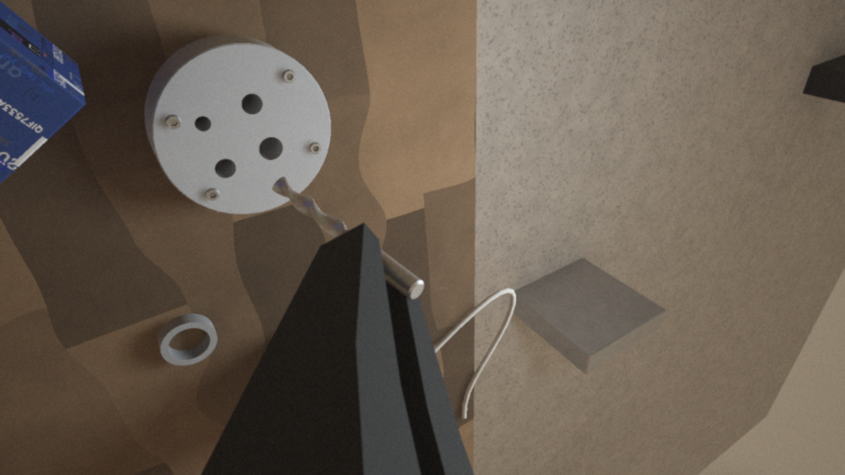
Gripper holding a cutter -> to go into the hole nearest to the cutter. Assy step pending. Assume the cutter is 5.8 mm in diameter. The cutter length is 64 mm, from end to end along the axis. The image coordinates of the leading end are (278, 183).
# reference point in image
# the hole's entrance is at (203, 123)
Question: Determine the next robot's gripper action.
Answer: Tilt the cutter's rear end 13 deg left and 8 deg up in the image, pivoting on its leading end. Move the cutter 6.4 mm left and 4.1 mm down in the image. Then push it straight in.
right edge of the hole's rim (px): (211, 122)
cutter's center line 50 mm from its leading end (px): (381, 263)
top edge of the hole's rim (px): (201, 116)
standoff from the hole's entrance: 84.0 mm
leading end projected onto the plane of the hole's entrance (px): (215, 112)
